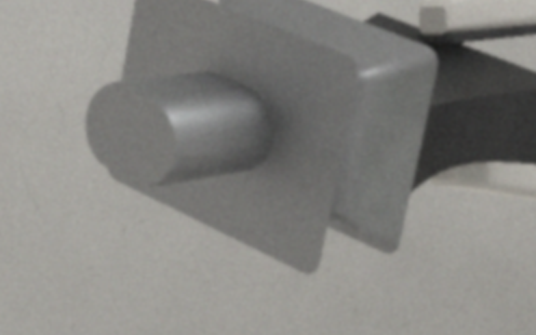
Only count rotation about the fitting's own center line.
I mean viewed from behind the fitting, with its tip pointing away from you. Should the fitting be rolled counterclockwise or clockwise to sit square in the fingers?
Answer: clockwise
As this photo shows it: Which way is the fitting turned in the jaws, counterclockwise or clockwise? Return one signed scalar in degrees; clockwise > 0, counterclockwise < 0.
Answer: 19
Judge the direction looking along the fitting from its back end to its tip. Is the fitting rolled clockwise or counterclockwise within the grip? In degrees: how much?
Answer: counterclockwise, 19°
